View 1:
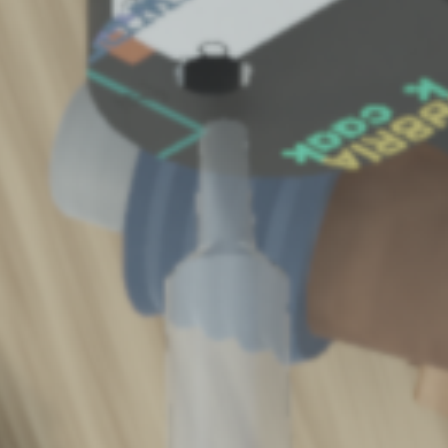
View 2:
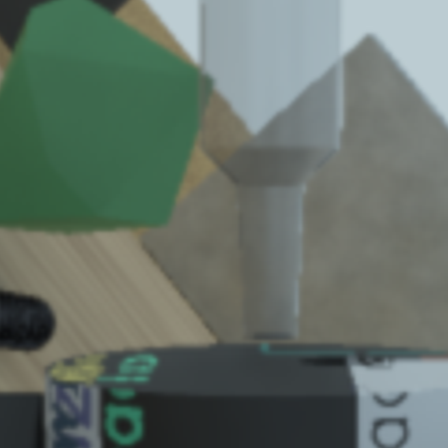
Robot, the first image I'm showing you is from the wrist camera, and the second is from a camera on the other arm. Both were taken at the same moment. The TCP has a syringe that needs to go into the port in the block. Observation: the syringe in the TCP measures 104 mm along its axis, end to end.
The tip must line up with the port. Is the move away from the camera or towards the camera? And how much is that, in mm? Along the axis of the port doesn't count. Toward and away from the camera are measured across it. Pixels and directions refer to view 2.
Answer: Towards, 4.4 mm
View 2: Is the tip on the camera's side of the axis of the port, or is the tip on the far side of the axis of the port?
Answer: Far side
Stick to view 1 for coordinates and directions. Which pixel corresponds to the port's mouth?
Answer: (212, 74)
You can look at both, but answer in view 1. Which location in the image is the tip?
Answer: (223, 131)
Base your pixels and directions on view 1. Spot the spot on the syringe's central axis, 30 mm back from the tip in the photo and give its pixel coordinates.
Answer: (229, 431)
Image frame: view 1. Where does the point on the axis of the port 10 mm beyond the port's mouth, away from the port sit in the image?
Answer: (214, 175)
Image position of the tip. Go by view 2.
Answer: (270, 336)
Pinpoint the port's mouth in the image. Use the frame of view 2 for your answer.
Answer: (342, 361)
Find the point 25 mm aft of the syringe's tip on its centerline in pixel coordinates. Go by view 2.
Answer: (270, 27)
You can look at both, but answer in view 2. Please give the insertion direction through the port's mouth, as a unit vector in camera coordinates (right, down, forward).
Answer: [0.00, 0.99, 0.14]
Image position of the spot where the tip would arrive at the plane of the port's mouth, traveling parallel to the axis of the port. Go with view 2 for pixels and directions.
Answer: (270, 355)
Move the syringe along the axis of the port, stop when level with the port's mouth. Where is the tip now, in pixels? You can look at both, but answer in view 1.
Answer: (223, 117)
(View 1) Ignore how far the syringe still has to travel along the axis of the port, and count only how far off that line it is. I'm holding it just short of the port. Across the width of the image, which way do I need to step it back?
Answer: To the left.
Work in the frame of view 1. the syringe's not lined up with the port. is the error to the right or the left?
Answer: to the right
